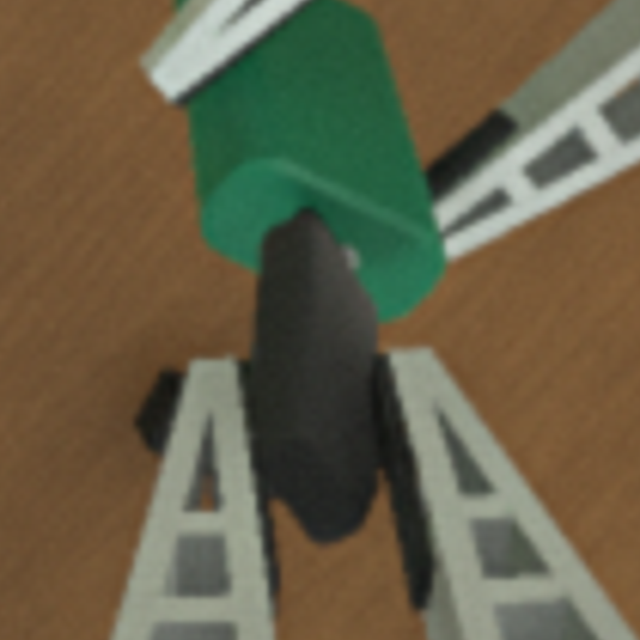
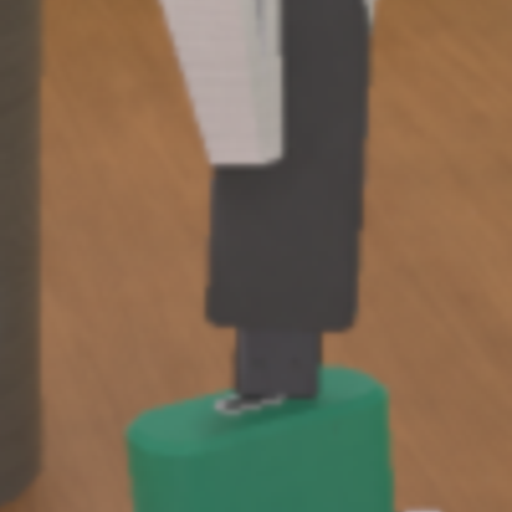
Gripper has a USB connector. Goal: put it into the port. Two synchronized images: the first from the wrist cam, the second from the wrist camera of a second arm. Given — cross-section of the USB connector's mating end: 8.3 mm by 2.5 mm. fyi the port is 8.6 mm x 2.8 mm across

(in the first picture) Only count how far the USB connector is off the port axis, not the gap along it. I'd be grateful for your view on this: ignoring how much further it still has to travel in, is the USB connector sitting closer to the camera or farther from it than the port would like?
closer
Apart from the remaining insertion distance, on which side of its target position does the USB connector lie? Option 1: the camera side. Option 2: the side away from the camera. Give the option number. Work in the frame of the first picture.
1
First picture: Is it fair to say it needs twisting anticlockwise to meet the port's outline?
Yes
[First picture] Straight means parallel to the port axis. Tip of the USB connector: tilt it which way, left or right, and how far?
6.6° to the left
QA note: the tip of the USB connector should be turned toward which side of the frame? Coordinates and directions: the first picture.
Left
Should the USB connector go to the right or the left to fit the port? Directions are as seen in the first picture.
It should go to the left.
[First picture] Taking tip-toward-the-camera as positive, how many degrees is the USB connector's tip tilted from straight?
-6.3 degrees
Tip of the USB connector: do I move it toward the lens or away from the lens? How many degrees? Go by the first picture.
Toward the lens, 6.3°
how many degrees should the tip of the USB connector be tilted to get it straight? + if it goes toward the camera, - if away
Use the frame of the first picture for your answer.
+6.3°
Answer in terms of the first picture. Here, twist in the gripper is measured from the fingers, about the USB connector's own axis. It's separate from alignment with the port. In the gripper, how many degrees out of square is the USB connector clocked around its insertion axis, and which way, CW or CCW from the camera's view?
31.4° CCW
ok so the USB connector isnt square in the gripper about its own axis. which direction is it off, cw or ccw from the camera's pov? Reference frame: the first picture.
ccw
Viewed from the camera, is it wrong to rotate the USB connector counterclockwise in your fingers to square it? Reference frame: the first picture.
Yes
